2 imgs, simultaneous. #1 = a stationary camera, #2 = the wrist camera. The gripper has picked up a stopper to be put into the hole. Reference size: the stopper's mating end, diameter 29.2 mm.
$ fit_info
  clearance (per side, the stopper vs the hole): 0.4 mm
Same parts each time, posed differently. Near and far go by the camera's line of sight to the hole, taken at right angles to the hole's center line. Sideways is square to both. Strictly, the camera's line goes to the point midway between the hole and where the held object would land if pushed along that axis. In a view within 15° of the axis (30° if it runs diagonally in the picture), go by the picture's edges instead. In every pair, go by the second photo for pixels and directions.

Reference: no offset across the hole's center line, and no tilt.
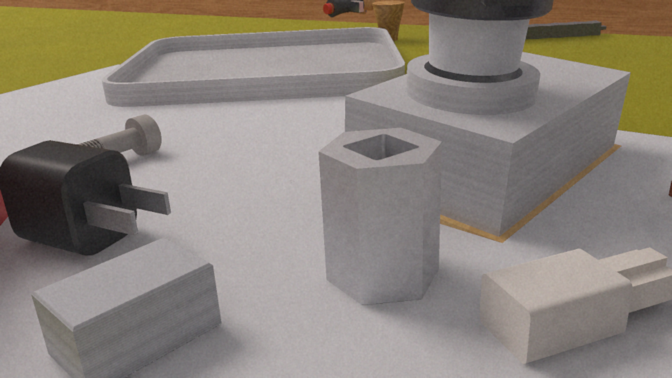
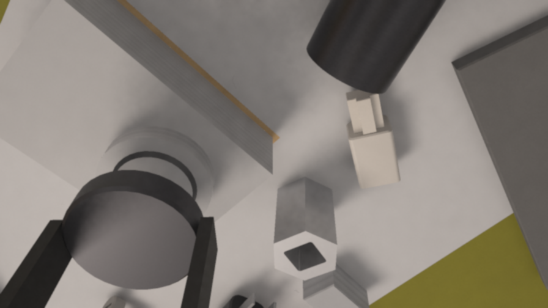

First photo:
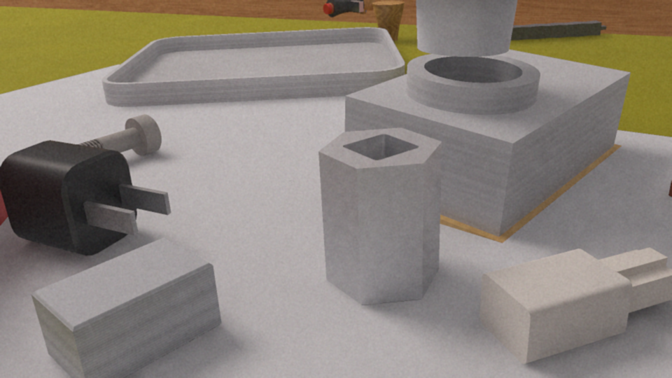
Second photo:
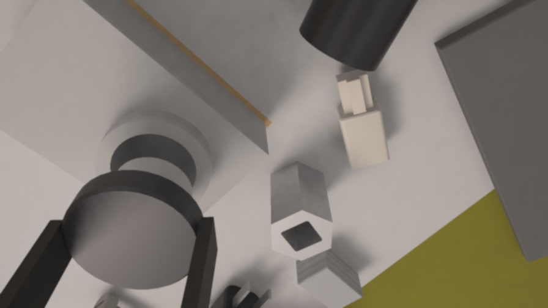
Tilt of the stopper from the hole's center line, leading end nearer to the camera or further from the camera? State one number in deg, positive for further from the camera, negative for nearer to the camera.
-2.3
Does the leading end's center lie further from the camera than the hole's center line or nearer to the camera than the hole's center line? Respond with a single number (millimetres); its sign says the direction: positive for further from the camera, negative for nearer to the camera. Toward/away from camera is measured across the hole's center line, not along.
3.6
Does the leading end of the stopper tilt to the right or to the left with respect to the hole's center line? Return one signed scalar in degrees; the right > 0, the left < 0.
3.3
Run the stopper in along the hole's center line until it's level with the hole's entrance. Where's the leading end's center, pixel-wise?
x=156, y=180
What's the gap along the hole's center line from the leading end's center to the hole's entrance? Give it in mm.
6.4 mm

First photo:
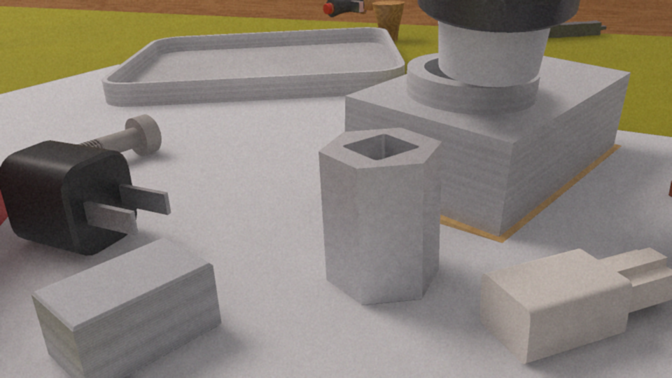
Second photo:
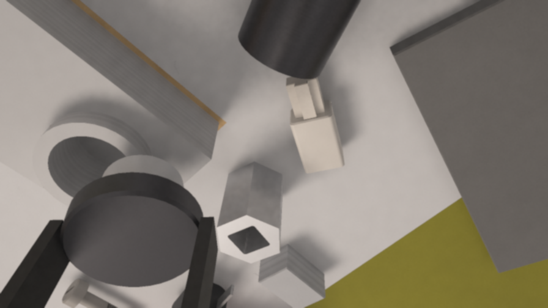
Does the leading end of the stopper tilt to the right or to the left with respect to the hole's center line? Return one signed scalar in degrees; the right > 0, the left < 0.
-8.3
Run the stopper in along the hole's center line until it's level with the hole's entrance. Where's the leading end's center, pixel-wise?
x=147, y=176
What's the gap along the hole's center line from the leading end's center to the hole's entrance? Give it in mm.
6.4 mm

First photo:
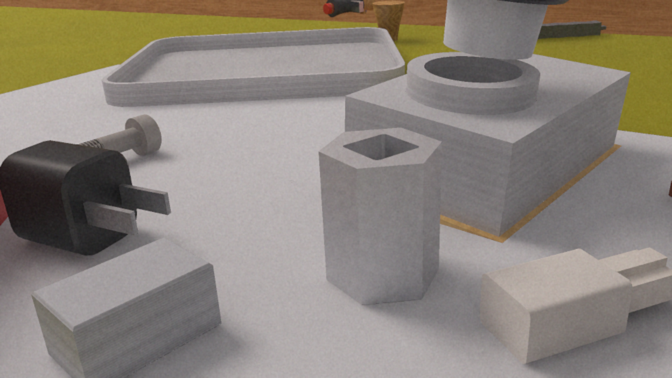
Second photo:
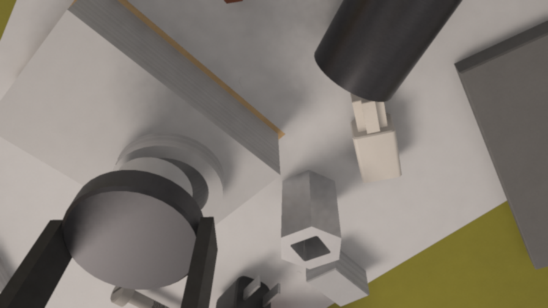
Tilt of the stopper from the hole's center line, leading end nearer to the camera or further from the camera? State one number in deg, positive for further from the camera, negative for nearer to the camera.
4.5
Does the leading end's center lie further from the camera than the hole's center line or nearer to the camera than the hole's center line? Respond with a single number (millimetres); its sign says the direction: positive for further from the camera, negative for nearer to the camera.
-3.5
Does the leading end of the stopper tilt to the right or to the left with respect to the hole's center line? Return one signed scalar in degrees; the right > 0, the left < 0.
3.0
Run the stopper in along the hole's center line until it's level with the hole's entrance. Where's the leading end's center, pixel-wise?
x=156, y=180
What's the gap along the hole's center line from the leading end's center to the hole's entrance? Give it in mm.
5.4 mm
